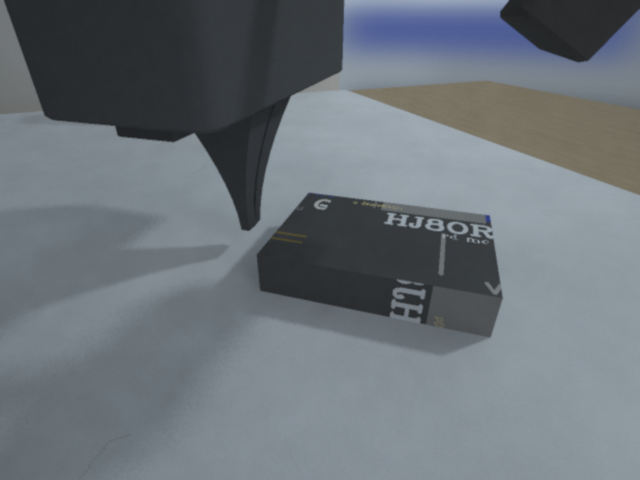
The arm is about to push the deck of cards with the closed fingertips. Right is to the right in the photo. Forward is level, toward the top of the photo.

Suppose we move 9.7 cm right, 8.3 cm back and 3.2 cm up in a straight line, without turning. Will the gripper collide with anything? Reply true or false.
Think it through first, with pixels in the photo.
Path of the gripper's tip: [251, 225] to [542, 267]
Height above the table: 1.2 cm to 4.4 cm
After 1.9 cm, a finger hits the deck of cards at [282, 224].
Answer: true
